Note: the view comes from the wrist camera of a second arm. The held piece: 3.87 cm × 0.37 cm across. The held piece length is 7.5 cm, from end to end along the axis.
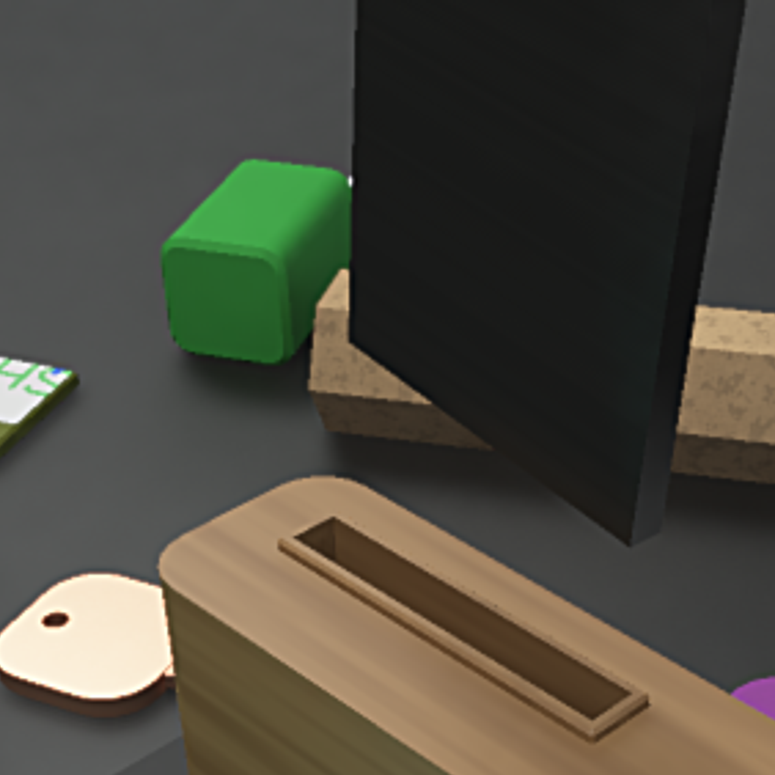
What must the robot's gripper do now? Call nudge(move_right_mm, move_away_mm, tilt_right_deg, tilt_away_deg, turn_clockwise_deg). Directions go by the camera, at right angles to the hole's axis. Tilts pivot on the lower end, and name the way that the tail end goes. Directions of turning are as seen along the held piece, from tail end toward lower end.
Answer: nudge(-4.3, -4.6, -5, 4, -4)
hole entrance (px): x=453, y=611
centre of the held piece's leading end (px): x=495, y=433
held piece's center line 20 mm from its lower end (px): x=512, y=237
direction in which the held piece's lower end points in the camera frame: [-0.07, 0.74, 0.66]
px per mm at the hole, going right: 10.7
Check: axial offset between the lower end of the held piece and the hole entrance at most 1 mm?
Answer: no
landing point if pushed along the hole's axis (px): x=497, y=581
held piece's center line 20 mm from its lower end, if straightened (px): x=492, y=229
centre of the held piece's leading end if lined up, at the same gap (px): x=448, y=462
